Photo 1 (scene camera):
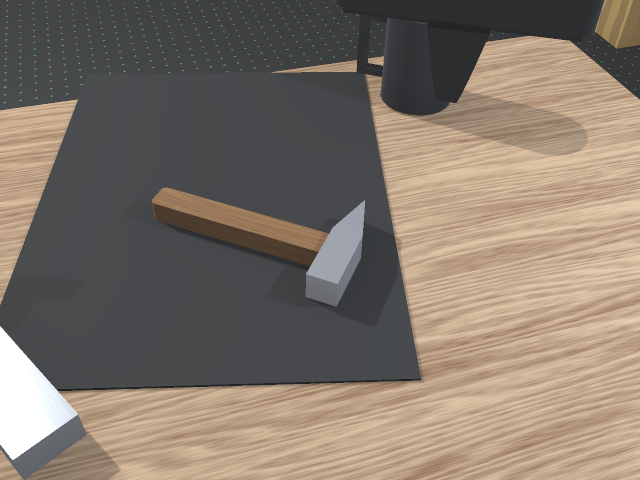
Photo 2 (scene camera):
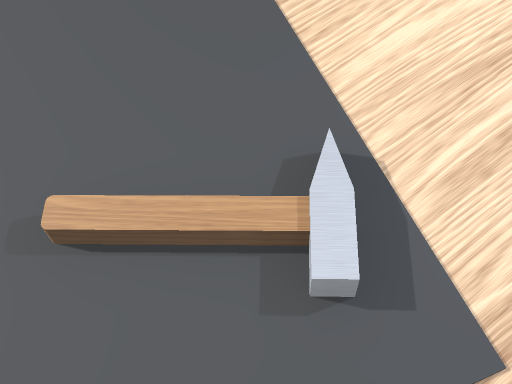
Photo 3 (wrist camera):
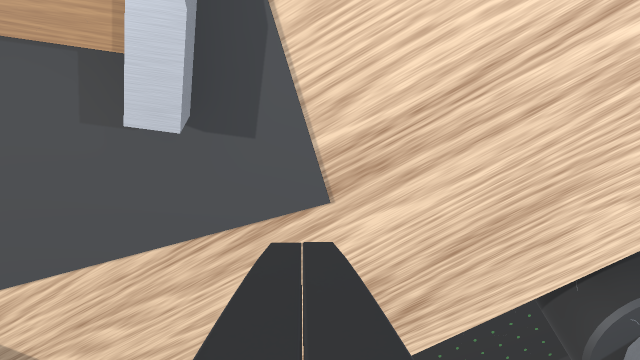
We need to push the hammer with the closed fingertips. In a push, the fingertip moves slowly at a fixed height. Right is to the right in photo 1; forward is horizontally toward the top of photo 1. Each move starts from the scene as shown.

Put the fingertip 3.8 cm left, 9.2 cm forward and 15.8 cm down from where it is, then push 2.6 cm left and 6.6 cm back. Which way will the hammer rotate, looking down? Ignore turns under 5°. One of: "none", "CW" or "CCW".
CW

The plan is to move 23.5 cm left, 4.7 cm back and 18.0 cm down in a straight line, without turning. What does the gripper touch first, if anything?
The table

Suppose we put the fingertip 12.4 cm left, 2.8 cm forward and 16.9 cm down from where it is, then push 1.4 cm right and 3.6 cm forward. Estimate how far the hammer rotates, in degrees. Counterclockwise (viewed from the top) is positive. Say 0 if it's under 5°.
-28

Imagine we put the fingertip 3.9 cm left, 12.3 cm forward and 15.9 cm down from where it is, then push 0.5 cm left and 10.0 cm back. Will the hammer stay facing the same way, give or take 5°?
No

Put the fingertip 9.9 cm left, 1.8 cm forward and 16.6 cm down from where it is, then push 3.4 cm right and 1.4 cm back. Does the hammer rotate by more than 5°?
Yes.

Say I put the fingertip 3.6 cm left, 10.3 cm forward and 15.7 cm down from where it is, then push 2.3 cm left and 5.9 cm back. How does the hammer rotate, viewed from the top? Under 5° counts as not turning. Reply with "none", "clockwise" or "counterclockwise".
clockwise

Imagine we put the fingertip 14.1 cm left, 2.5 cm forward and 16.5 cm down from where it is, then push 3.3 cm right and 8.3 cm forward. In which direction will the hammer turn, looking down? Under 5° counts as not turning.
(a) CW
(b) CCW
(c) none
a

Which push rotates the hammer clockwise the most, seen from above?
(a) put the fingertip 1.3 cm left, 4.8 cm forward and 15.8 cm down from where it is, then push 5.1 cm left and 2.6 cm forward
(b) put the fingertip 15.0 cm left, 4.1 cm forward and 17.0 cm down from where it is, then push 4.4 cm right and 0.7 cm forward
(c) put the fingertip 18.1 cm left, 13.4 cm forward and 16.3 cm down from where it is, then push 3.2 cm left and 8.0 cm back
(b)
